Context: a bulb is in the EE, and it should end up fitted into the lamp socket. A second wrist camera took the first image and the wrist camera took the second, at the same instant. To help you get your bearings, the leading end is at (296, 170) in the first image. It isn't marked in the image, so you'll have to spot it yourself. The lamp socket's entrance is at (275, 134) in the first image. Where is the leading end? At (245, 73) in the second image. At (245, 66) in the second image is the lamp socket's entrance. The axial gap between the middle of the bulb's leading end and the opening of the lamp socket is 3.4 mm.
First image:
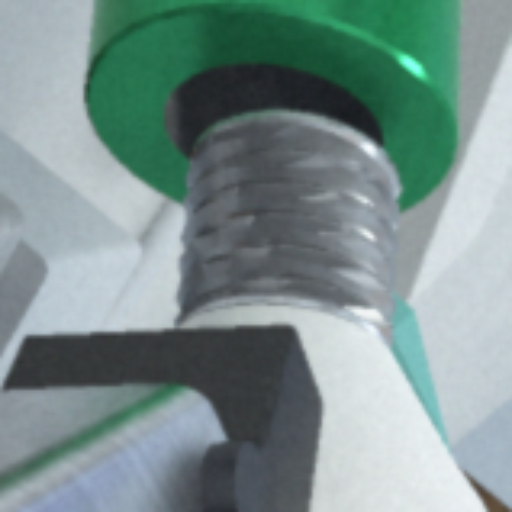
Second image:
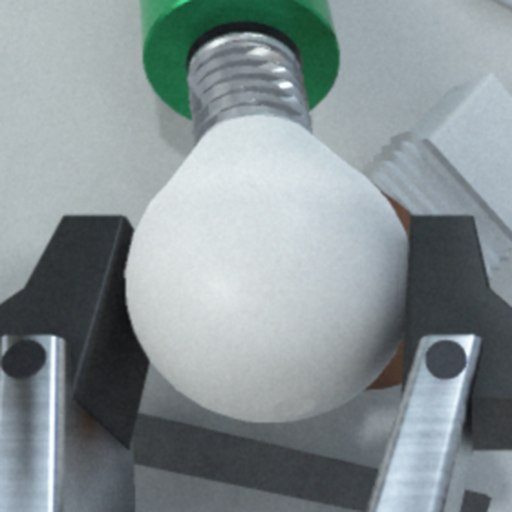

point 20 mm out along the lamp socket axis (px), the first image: (261, 355)
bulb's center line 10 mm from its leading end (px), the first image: (289, 280)
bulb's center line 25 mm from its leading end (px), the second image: (264, 202)
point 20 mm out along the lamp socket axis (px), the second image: (259, 164)
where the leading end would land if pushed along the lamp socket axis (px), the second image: (243, 57)
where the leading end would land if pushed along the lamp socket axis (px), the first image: (298, 134)
